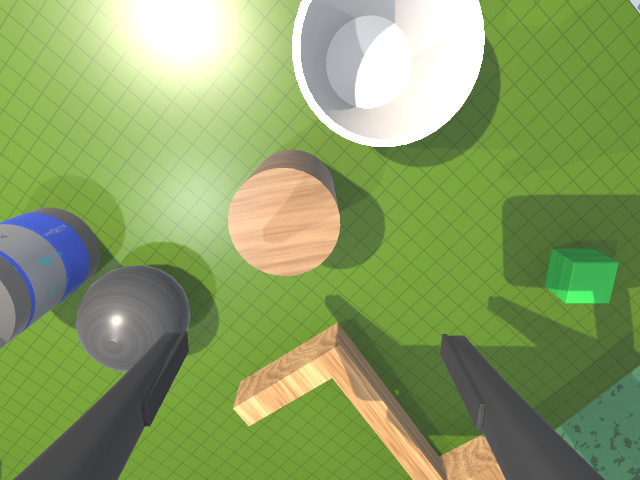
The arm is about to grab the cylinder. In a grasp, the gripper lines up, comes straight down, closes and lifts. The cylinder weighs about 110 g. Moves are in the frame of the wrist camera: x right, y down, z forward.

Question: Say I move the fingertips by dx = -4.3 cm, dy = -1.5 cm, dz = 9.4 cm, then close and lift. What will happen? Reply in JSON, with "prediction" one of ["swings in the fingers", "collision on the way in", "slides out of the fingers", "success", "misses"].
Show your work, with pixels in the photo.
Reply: Open fingertips: (163, 275) and (318, 276)
Their height above the table: 5.2 cm
Way in: clear.
Between the pads: nothing. They close 0.7 cm to the side of it.
Answer: {"prediction": "misses"}
